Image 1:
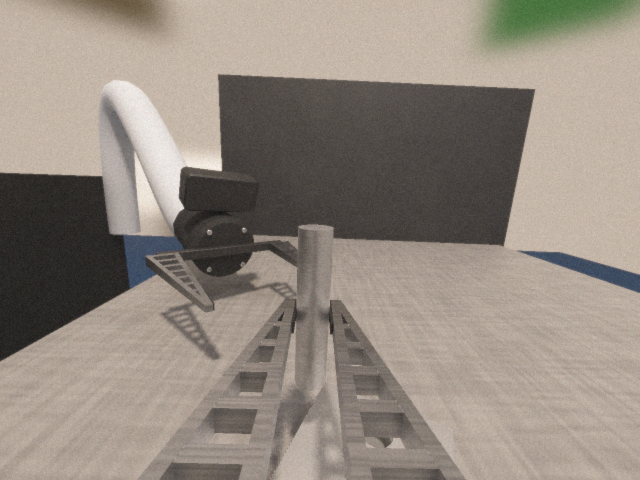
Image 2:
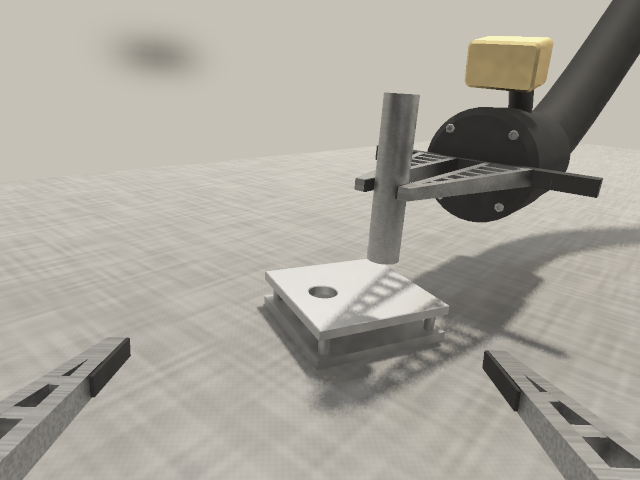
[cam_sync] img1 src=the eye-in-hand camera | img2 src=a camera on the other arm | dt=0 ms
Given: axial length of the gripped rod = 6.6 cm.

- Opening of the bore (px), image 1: [376, 432]
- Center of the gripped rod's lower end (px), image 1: [310, 378]
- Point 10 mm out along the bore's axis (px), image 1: [378, 413]
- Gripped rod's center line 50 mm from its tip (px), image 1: [314, 267]
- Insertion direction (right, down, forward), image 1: [-0.04, 0.98, 0.21]
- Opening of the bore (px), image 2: [322, 291]
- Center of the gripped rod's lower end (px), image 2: [382, 258]
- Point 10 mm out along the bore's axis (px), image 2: [324, 272]
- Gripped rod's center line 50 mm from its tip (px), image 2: [396, 137]
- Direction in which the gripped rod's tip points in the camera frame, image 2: [-0.06, 0.95, 0.32]
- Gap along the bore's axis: 26 mm
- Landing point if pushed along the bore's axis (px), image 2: [376, 314]
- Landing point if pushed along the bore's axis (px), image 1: [308, 428]

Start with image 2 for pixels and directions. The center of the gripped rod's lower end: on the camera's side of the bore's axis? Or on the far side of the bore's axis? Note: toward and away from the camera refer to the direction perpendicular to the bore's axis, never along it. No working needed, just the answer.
Camera's side

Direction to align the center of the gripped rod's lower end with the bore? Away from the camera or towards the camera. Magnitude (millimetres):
Away, 18 mm

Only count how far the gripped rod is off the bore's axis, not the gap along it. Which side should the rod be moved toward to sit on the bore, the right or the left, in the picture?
left

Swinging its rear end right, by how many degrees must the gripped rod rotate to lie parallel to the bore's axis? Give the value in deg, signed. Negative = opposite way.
0

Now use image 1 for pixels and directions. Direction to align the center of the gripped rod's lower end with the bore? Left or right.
Right

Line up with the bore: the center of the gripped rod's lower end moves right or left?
Right
